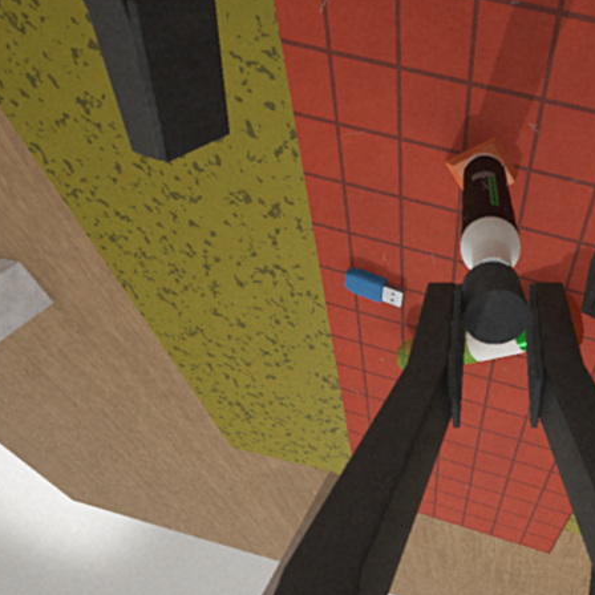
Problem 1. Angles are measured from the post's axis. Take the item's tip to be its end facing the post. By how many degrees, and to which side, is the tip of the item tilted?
3° to the left

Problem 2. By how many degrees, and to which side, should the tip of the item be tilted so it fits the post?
3° to the right

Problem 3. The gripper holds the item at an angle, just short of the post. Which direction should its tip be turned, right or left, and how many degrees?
Right, 3 degrees

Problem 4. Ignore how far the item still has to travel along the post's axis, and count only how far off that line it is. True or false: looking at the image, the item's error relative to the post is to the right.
False
